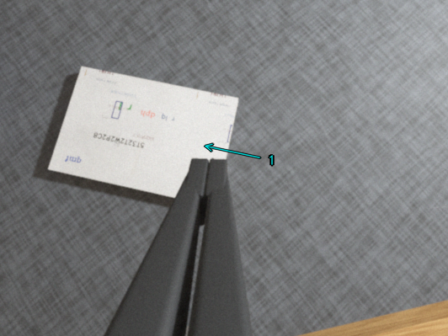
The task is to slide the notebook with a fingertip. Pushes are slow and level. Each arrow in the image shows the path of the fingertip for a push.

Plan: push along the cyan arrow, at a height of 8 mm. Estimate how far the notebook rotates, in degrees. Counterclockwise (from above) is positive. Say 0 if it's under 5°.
0
